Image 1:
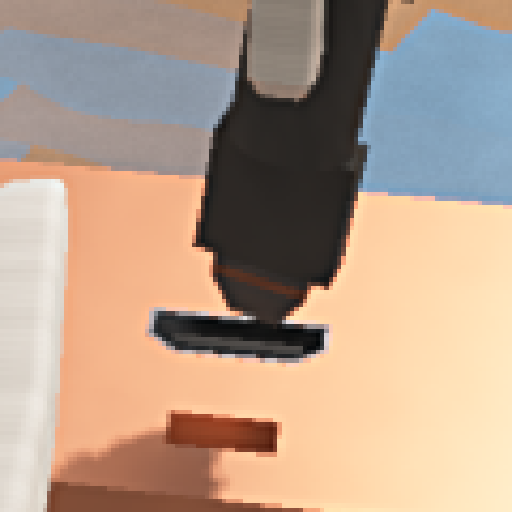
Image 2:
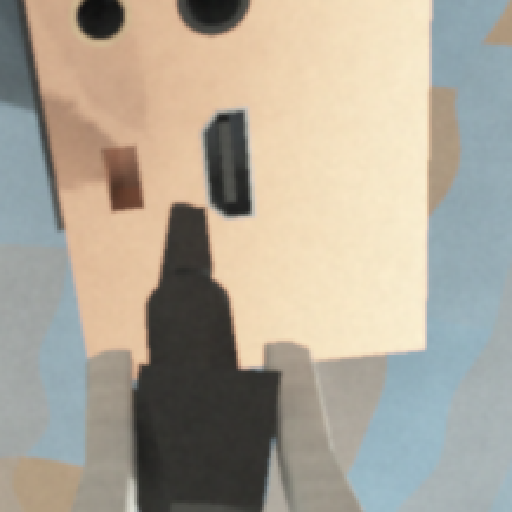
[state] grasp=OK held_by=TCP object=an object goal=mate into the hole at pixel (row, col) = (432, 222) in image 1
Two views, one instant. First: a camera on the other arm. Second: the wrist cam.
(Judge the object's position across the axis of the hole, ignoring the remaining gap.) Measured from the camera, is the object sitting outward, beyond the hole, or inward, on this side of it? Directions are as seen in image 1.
Outward
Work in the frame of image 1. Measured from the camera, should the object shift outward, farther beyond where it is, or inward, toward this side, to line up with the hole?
Inward
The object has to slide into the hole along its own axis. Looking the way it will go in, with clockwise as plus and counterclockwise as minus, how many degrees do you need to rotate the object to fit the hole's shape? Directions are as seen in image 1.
-12.6°
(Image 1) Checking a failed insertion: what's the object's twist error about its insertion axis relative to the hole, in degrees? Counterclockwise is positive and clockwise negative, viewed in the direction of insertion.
-12.6°
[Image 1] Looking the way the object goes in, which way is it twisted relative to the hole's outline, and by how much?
Clockwise, 12.6°
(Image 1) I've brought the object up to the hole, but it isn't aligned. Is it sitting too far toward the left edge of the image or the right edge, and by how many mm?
The right edge, 2.1 mm
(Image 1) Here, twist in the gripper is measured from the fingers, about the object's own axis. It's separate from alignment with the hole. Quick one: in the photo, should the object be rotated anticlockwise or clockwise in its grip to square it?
It should be rotated anticlockwise in its grip.
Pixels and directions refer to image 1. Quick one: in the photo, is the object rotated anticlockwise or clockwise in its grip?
It's rotated clockwise in its grip.
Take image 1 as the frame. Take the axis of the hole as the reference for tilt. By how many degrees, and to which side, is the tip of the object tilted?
6.1° to the left
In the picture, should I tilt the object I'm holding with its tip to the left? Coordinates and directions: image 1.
No
